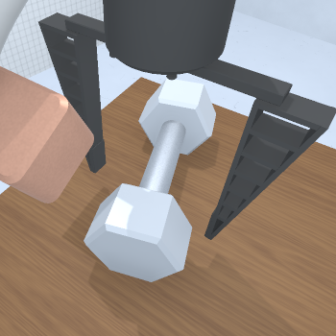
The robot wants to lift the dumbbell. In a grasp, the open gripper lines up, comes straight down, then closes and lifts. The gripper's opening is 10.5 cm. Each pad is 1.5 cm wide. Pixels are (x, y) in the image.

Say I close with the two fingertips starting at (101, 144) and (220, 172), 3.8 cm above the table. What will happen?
It slips out of the fingers as they lift.
